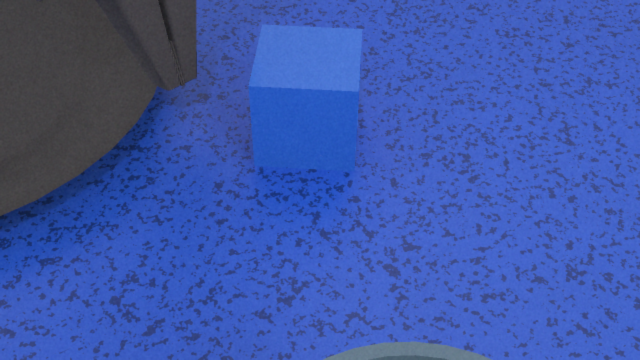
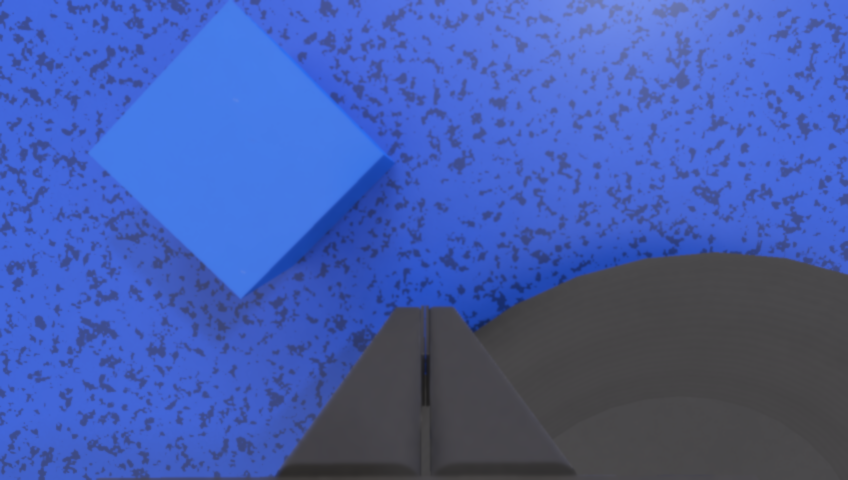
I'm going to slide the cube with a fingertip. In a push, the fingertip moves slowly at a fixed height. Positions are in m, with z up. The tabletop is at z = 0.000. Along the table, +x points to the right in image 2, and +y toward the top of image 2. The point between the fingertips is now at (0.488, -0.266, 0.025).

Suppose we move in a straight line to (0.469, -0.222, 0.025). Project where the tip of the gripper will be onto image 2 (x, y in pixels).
(345, 154)

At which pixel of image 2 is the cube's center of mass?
(267, 159)

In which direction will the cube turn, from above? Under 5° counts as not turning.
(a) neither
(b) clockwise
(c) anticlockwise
c

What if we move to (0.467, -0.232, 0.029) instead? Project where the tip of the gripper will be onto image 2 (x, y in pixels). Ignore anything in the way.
(334, 196)

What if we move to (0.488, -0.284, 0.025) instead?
(425, 398)

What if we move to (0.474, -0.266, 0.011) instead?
(373, 314)

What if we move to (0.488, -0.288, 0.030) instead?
(425, 421)

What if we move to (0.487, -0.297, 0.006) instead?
(422, 416)
